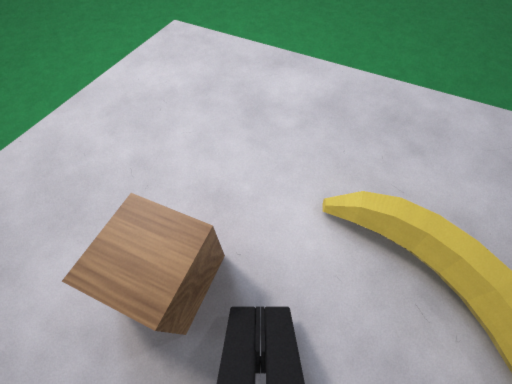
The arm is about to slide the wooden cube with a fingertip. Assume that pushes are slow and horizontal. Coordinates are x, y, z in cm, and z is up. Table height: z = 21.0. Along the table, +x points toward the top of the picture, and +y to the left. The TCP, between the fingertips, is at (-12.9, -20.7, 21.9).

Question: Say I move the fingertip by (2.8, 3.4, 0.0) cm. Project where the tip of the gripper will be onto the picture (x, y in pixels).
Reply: (203, 263)

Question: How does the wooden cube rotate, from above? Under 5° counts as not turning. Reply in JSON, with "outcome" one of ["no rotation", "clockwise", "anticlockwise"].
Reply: {"outcome": "anticlockwise"}
